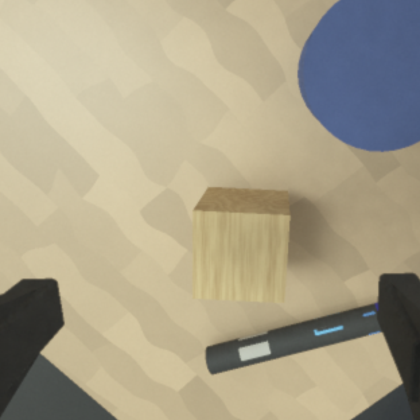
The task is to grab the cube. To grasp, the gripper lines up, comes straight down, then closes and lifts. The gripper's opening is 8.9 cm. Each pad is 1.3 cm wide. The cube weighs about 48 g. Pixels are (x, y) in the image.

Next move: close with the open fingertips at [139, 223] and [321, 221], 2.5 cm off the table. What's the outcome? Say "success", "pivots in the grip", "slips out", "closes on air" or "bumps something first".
success
